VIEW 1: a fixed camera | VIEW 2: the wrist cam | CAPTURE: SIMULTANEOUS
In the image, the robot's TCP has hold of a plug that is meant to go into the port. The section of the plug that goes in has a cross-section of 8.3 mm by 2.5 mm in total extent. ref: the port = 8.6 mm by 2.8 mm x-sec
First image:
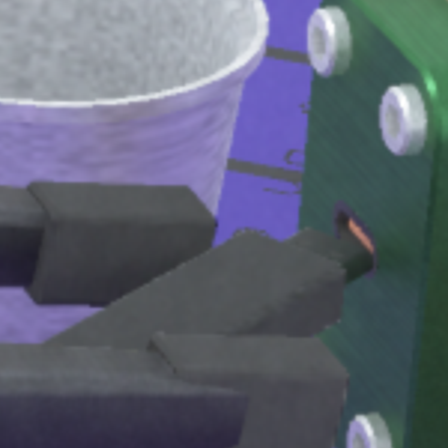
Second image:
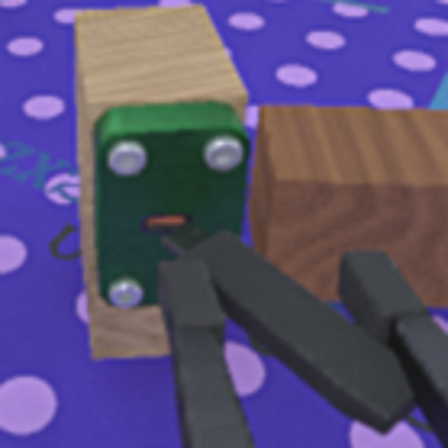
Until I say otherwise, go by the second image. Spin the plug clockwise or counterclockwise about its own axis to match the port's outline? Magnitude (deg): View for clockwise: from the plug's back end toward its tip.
0°

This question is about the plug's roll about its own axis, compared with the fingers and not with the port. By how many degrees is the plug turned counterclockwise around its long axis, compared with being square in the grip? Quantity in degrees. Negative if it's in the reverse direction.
0

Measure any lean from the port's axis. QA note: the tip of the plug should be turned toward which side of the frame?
Right

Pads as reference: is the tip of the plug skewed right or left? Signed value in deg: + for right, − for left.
-33
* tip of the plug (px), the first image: (338, 249)
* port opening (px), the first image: (355, 239)
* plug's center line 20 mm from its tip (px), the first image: (210, 321)
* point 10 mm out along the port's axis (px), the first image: (254, 249)
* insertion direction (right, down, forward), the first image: [0.96, -0.11, 0.27]
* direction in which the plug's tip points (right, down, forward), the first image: [0.65, -0.34, 0.68]
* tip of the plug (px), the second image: (176, 231)
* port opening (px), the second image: (167, 223)
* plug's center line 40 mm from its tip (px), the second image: (360, 377)
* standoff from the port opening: 2.3 mm
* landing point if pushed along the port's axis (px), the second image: (174, 223)
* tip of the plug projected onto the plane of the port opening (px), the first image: (361, 246)

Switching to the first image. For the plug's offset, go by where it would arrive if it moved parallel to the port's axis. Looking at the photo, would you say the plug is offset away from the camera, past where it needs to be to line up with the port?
No

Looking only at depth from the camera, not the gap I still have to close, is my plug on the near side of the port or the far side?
It's on the near side.
